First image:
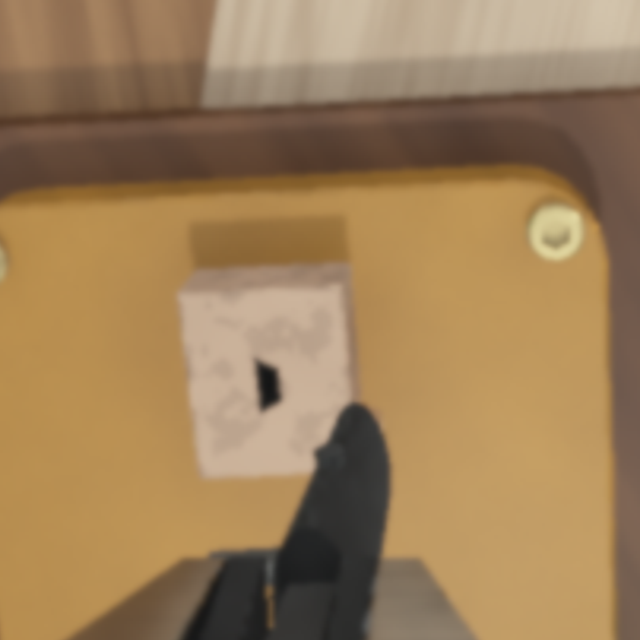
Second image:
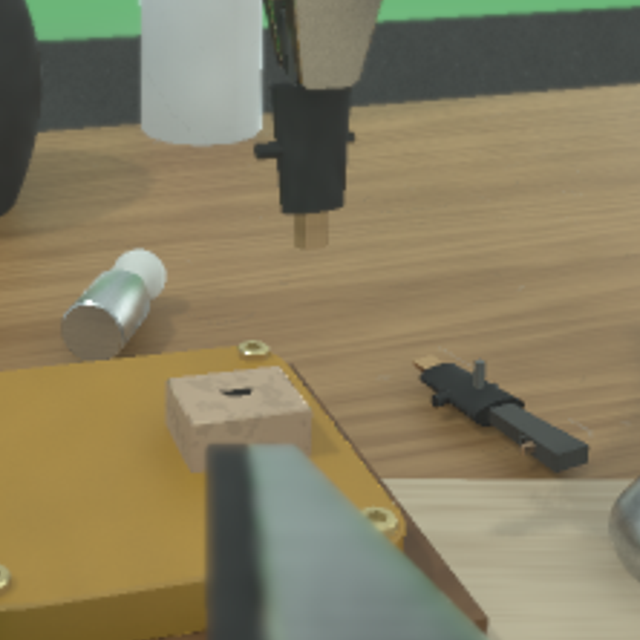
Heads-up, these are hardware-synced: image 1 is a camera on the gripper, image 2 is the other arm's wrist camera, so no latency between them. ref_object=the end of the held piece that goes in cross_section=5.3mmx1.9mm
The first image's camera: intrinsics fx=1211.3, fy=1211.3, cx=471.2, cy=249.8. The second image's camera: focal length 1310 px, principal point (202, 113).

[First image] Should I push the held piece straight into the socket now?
Not yet. Swing the held piece's tail end 2° closer to the camera, pivoting on its tip. Twist it 2° clockwise, as seen from its tail end. Shift the held piece 9.6 mm left and 11.8 mm farther from the camera. Then guide it straight in.
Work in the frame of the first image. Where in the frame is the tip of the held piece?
(371, 430)
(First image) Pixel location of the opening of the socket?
(268, 385)
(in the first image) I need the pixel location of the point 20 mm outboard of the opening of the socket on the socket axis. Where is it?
(229, 473)
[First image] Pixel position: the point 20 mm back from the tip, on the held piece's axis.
(332, 577)
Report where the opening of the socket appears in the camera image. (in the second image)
(237, 392)
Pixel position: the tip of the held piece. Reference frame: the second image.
(313, 247)
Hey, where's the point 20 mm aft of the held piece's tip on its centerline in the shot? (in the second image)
(311, 117)
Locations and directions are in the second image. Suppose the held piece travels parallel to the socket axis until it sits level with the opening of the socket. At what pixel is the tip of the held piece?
(307, 425)
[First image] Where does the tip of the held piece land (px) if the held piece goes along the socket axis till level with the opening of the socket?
(395, 309)
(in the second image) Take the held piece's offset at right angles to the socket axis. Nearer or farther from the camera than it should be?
nearer
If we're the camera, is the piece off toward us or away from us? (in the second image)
toward us
